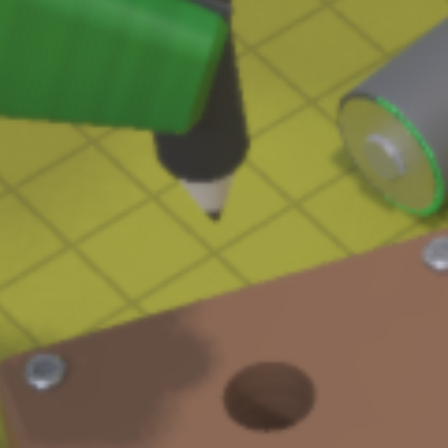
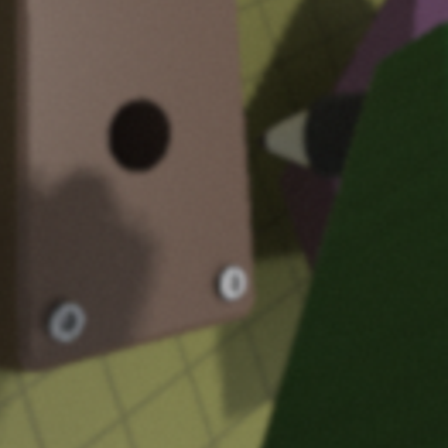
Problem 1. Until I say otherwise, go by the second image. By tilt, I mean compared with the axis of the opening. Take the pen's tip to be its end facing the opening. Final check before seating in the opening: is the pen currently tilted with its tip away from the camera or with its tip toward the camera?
It is tilted with its tip 5° toward the camera.
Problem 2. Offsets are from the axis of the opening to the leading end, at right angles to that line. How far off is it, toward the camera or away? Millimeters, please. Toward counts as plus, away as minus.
+1.8 mm
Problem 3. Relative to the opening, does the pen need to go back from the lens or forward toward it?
Back from the lens, 1.8 mm.
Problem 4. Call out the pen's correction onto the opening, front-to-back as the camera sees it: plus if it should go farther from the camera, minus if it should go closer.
+1.8 mm
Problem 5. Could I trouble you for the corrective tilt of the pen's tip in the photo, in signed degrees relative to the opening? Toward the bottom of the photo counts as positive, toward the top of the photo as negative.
+3°
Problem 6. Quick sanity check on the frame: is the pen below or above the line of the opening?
Below
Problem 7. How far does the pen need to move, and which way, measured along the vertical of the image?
3.2 mm toward the top
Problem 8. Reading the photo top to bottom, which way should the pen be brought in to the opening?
Toward the top
